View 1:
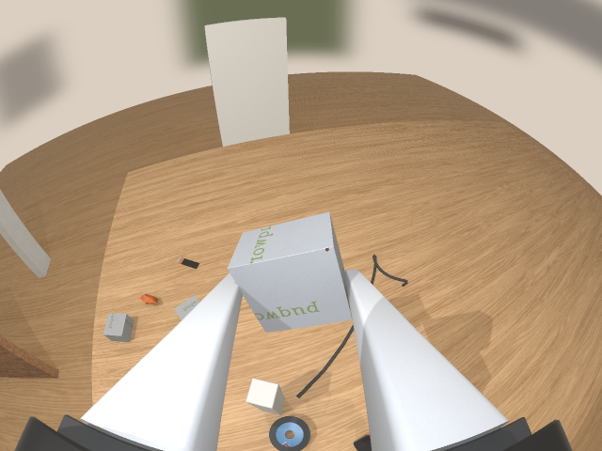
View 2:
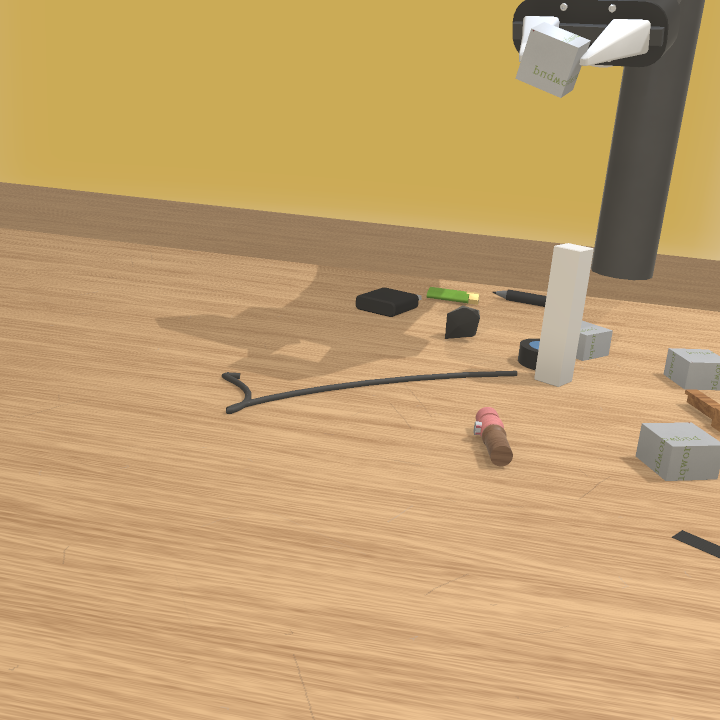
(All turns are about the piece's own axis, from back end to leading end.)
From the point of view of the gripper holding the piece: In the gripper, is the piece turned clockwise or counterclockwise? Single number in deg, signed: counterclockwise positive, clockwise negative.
17
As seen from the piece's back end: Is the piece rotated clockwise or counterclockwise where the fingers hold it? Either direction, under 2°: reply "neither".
counterclockwise
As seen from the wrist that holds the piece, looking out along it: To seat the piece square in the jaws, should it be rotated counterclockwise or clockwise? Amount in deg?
clockwise, 17°
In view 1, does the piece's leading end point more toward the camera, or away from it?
away
